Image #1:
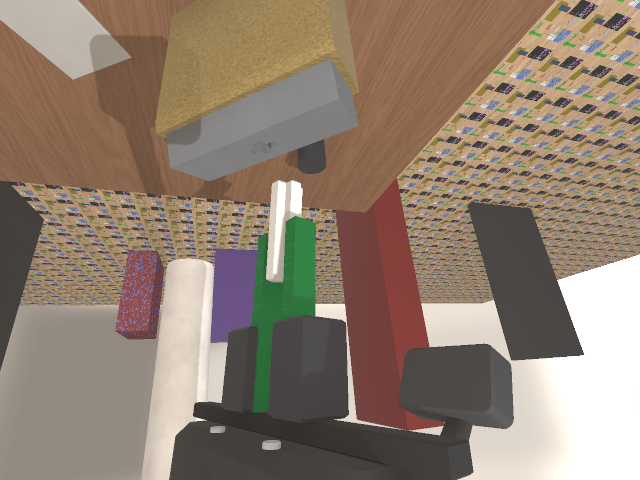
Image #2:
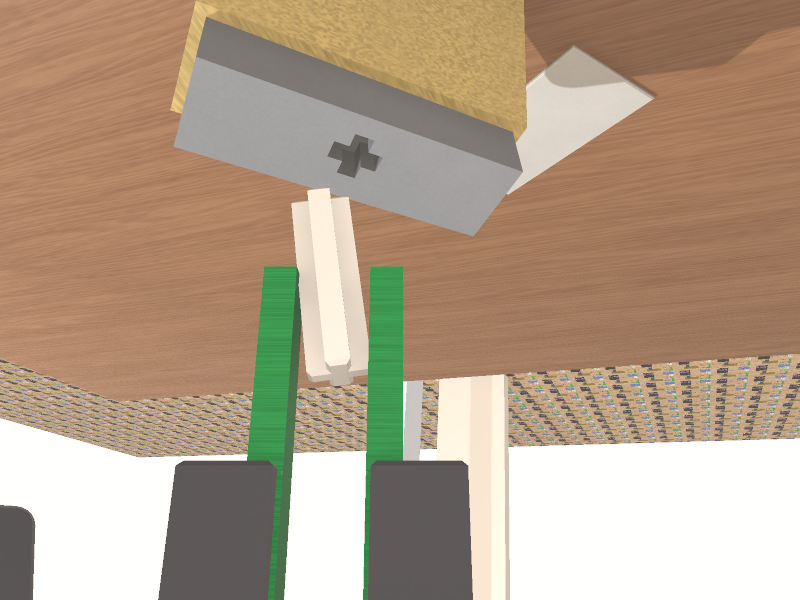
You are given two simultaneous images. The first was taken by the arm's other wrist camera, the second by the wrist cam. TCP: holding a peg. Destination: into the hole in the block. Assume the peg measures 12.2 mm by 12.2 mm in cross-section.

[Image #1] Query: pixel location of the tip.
[287, 184]
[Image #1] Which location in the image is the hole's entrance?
[264, 148]
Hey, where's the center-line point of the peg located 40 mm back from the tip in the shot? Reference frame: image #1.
[282, 281]
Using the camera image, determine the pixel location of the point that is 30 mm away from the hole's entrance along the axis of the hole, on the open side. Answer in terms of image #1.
[275, 214]
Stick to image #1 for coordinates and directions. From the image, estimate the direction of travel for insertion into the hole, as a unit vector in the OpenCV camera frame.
[-0.18, -0.97, 0.15]
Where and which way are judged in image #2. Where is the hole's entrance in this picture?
[355, 156]
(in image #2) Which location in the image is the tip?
[320, 203]
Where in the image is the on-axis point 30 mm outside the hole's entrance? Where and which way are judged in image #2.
[356, 248]
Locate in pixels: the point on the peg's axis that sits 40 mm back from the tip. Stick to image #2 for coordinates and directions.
[340, 375]
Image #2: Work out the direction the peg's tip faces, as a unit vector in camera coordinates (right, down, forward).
[-0.15, -0.88, 0.46]
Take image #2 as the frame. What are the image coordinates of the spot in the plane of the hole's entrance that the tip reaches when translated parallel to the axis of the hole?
[322, 147]
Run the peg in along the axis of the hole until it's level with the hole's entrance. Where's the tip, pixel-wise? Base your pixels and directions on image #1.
[280, 141]
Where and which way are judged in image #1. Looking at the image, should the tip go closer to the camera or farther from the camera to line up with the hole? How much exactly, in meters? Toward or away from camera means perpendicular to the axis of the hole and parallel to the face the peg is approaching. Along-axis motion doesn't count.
Farther, 0.004 m
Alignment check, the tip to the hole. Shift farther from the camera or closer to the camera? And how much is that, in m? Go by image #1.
Farther, 0.004 m
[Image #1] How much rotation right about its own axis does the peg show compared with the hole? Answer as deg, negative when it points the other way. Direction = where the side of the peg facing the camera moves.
-25
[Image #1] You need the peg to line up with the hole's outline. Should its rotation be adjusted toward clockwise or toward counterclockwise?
It should be adjusted toward clockwise.
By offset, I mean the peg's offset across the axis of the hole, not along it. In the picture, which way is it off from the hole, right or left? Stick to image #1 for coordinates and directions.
right
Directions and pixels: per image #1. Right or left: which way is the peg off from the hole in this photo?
It's off to the right.
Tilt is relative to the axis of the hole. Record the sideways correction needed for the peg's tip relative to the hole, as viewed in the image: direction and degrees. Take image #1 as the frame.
Left, 12°
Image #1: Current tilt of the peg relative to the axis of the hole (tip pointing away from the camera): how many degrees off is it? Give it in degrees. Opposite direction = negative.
3
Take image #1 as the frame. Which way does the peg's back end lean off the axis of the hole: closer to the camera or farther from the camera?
Closer
